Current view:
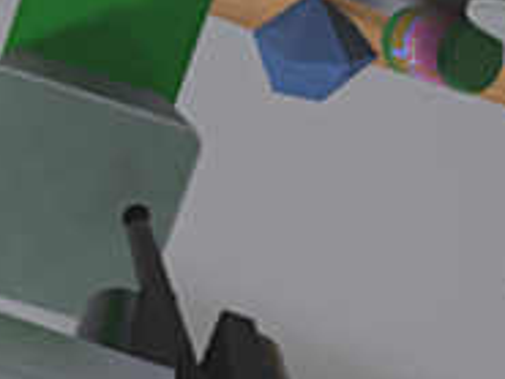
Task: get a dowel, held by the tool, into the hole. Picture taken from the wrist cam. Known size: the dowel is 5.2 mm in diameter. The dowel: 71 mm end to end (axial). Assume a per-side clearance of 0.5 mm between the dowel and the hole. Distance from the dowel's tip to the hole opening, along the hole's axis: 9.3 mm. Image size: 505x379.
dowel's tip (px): (139, 231)
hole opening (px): (136, 218)
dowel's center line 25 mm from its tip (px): (151, 273)
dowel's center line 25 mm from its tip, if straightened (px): (151, 273)
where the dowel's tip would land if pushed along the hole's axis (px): (135, 219)

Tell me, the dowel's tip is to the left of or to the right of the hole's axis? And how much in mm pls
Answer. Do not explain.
0 mm
